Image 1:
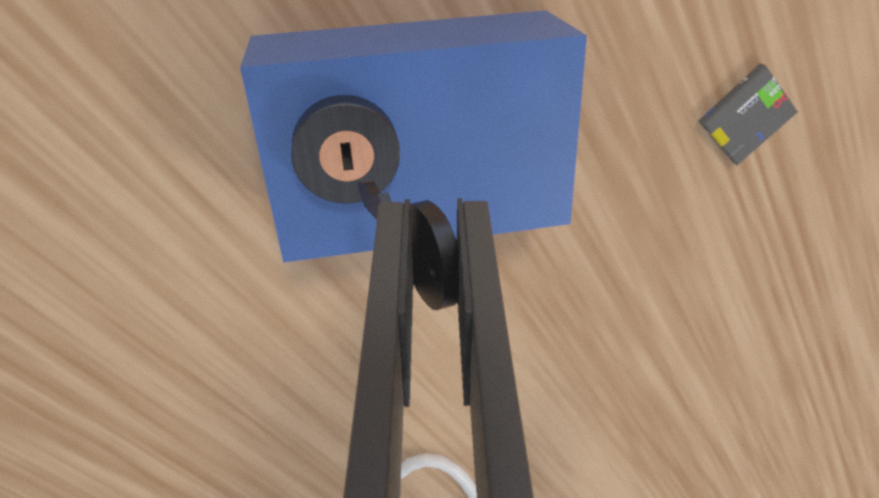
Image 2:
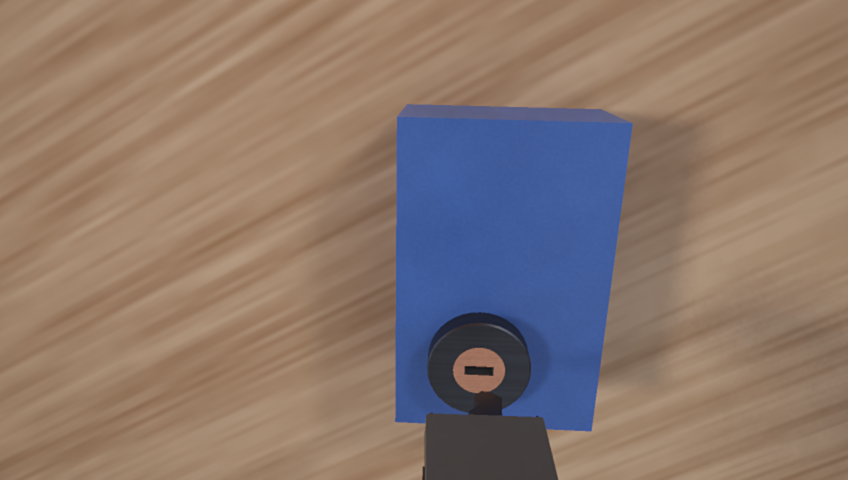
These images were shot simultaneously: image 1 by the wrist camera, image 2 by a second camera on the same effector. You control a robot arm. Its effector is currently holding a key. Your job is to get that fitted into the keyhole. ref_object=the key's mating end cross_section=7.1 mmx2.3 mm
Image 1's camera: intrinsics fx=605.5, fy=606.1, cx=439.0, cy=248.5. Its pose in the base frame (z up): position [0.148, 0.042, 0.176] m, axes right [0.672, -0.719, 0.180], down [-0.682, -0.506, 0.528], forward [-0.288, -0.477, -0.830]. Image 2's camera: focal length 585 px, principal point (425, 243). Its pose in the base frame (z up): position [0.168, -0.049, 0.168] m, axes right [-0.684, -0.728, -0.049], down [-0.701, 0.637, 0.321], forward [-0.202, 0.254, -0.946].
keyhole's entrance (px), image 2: (479, 370)
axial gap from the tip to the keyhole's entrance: 0.0155 m
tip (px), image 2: (485, 396)
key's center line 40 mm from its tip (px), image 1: (437, 262)
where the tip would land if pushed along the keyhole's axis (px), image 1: (358, 158)
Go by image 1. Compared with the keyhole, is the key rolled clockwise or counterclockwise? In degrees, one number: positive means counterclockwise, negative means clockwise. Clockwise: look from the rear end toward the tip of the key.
-2
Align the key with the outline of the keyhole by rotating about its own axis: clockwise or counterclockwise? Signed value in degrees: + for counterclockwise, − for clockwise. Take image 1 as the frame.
2
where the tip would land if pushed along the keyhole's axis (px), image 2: (482, 361)
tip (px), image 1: (363, 186)
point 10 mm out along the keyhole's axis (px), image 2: (480, 392)
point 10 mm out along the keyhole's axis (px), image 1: (349, 174)
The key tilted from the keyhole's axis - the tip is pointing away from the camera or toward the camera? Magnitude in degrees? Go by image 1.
away, 4°
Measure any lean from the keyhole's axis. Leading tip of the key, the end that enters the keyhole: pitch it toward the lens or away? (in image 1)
Toward the lens
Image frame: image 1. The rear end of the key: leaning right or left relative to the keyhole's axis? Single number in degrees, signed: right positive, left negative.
15
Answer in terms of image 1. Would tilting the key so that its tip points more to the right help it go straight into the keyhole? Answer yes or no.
yes
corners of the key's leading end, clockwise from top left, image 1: (357, 182), (367, 180), (368, 189), (358, 191)
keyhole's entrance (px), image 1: (346, 156)
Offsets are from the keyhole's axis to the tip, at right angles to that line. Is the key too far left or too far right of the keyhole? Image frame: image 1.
right
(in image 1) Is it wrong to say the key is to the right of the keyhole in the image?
No
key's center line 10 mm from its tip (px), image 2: (484, 411)
